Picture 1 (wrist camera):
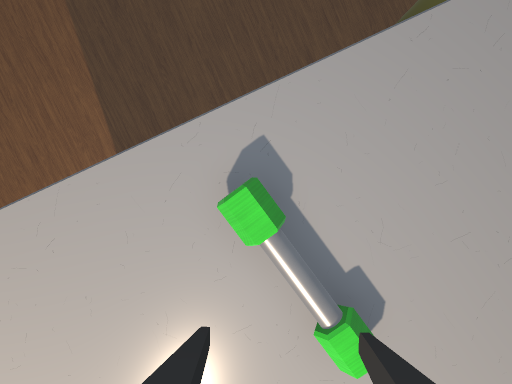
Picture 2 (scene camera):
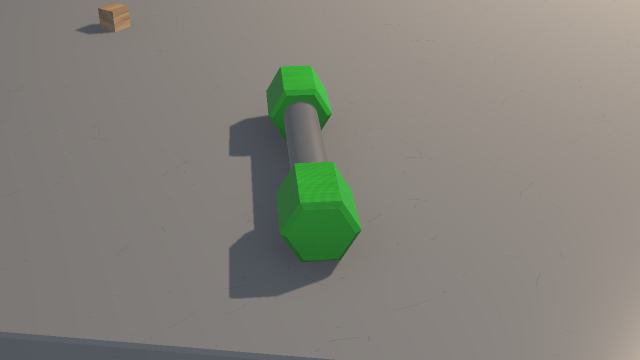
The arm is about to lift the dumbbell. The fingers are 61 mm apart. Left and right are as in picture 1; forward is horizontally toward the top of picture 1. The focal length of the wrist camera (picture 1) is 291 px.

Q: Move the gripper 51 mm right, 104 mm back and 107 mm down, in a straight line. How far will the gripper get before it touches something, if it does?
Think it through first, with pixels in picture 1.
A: Path of the gripper's tip: (284, 338) to (335, 383)
Height above the table: 166 mm to 59 mm
Nothing is in the way.
Answer: All the way

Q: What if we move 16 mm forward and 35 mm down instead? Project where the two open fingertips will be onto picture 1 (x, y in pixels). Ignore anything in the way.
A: (220, 268) and (336, 272)

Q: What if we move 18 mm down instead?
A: (216, 313) and (345, 318)

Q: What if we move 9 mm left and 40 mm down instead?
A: (206, 293) and (317, 297)
